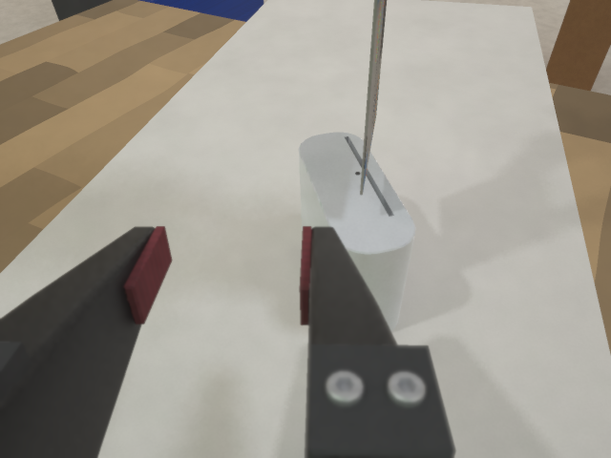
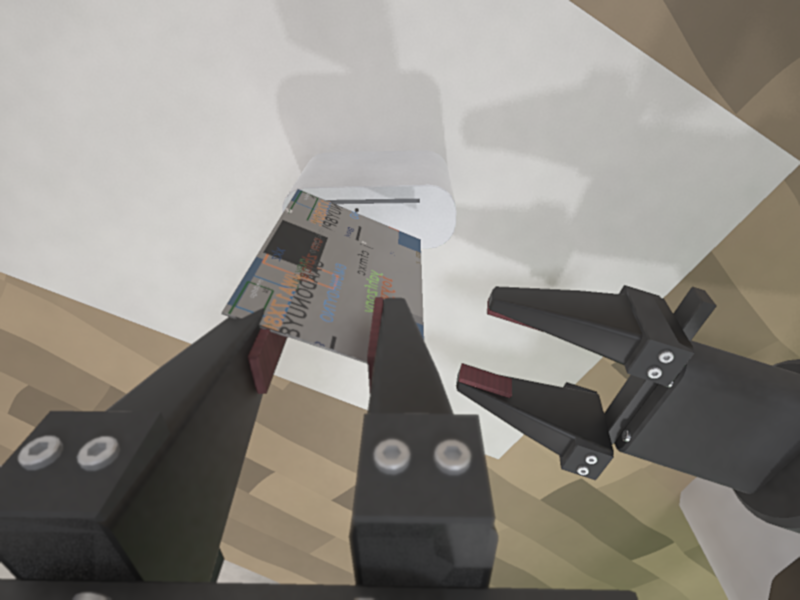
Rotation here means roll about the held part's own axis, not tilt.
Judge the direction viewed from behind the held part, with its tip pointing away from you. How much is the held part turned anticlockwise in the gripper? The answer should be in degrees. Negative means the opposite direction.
-24
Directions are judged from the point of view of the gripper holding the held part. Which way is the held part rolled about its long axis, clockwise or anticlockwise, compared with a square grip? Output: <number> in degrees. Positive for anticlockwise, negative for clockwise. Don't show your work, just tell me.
-24
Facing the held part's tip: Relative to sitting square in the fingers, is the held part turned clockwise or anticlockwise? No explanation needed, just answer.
Anticlockwise
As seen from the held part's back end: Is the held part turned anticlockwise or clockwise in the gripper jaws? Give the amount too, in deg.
Clockwise, 24°
